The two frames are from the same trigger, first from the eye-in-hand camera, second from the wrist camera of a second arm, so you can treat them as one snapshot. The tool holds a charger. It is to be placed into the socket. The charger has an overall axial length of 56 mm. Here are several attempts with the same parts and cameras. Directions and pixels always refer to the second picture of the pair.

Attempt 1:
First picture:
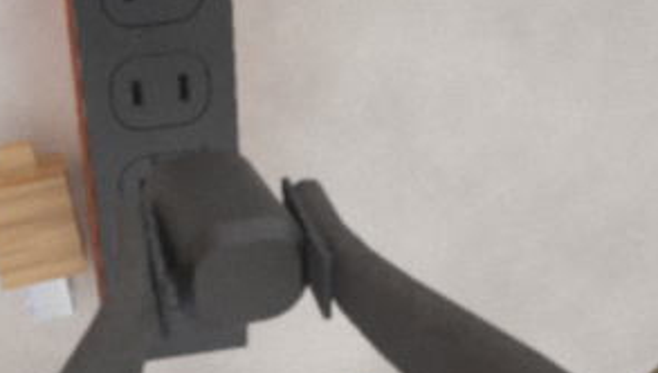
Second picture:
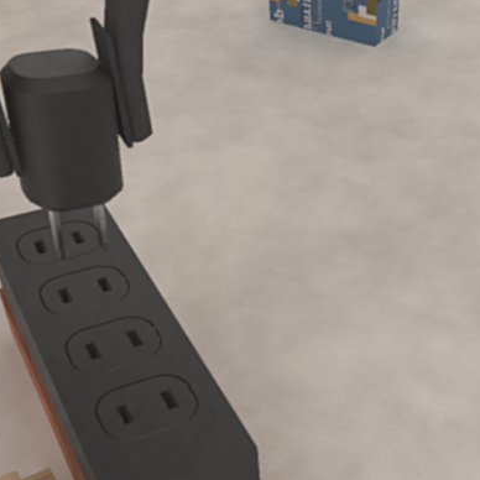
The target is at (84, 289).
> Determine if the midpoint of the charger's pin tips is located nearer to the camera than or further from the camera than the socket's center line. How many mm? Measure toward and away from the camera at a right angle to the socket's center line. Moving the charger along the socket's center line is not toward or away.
10 mm nearer
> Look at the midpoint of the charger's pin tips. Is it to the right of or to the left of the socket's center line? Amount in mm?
2 mm right
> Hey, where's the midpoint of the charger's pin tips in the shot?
(82, 250)
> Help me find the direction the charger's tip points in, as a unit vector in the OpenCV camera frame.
[-0.08, 0.75, 0.66]

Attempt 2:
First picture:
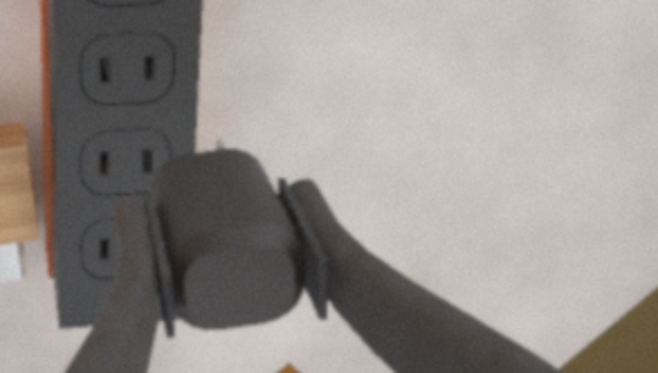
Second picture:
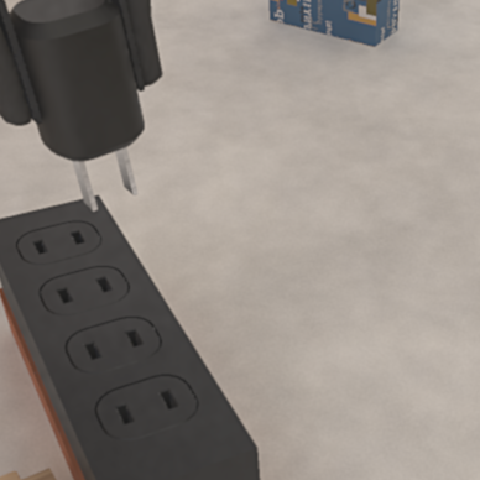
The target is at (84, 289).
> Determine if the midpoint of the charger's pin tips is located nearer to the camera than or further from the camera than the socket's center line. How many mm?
7 mm nearer
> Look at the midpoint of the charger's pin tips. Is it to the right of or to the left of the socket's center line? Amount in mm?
13 mm right
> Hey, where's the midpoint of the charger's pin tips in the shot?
(111, 198)
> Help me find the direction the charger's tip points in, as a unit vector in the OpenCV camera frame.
[0.03, 0.69, 0.72]
